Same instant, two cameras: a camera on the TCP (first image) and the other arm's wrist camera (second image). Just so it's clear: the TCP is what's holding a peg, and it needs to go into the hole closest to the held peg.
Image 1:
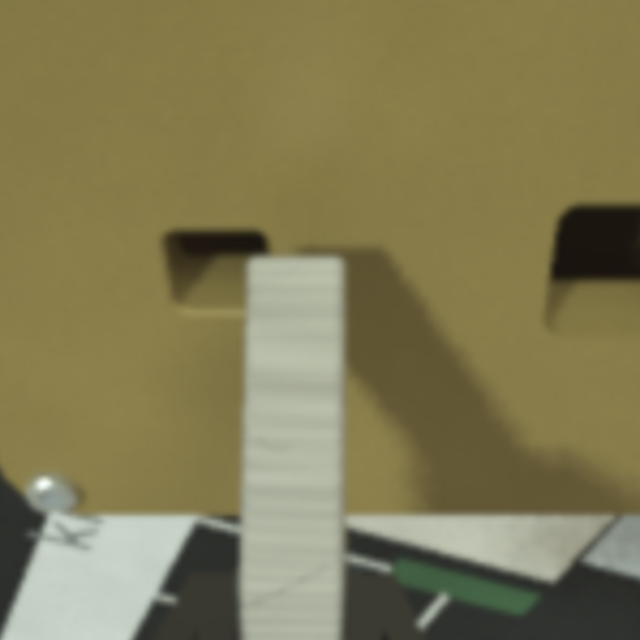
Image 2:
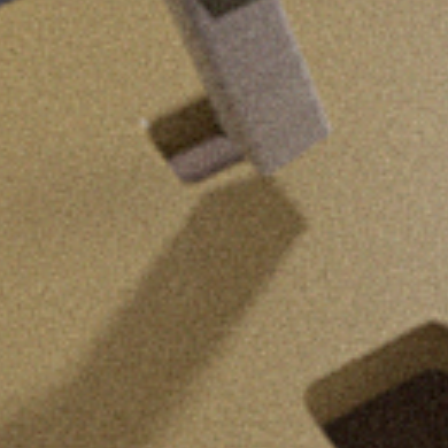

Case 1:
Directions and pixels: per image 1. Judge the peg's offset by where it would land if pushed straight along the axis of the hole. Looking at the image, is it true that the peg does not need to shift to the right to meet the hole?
Yes
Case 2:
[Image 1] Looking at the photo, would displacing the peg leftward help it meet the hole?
Yes
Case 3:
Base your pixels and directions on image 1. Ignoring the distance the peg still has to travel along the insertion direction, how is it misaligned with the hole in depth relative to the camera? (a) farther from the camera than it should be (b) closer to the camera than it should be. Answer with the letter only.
b
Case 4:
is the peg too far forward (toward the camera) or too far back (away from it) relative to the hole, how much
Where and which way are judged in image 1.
too far forward, 5.3 mm
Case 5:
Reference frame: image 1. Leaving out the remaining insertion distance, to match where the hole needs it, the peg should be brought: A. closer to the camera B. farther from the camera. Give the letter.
B
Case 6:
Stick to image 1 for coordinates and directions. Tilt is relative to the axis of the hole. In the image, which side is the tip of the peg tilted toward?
Left
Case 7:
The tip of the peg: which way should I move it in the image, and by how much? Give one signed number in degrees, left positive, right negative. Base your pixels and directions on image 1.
-2°
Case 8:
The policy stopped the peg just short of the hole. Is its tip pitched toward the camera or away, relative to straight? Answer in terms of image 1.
Its tip is pitched toward the camera.
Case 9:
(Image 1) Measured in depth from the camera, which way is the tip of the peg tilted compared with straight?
Toward the camera
